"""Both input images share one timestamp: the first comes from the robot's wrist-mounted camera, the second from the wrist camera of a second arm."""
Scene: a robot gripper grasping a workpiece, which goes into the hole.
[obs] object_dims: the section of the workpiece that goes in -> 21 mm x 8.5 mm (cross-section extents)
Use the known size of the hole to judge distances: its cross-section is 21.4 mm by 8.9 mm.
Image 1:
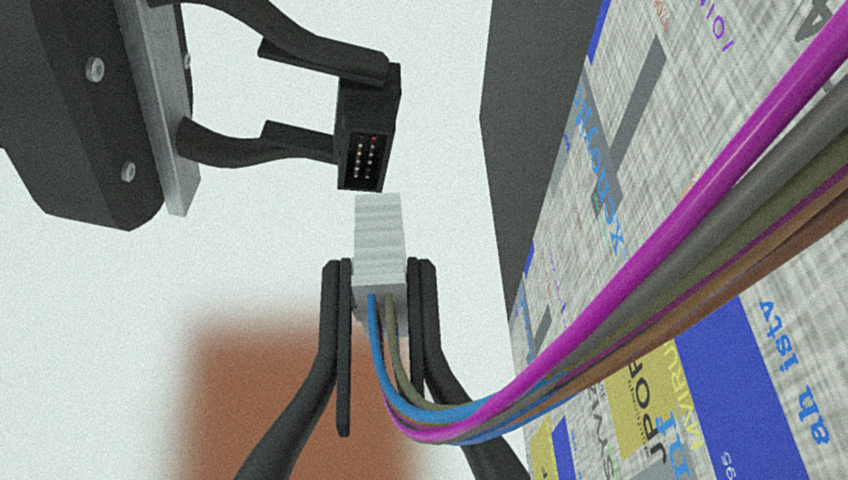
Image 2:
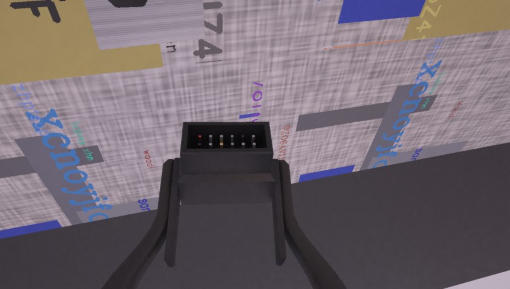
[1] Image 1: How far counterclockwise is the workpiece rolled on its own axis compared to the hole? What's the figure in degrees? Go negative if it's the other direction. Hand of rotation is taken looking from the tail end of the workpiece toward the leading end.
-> +13

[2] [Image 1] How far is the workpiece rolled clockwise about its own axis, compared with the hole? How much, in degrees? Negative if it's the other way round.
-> -13

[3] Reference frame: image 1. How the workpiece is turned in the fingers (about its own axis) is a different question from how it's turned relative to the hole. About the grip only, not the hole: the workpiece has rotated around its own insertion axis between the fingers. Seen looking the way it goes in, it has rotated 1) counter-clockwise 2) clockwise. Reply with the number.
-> 1

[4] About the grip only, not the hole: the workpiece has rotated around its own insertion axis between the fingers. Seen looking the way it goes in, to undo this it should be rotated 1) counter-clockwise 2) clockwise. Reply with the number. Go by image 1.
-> 2

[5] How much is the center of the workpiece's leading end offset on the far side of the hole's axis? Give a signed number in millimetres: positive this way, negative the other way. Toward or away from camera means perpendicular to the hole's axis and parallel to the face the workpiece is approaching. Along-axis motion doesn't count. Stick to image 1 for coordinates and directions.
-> -15.5
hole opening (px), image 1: (364, 162)
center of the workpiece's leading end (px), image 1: (382, 224)
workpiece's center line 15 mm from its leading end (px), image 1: (383, 289)
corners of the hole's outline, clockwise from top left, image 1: (350, 131), (388, 135), (376, 190), (343, 187)
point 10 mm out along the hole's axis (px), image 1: (364, 194)
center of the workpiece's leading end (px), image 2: (152, 34)
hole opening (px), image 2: (226, 136)
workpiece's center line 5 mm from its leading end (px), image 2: (148, 11)
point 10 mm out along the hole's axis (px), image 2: (227, 108)
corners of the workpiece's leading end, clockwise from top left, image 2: (99, 28), (197, 19), (205, 39), (99, 50)
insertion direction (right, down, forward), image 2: [-0.06, 0.66, 0.75]
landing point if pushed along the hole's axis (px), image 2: (168, 131)
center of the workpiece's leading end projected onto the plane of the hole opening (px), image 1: (380, 118)

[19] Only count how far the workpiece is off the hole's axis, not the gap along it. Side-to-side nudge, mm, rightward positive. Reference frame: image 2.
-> 15.6 mm
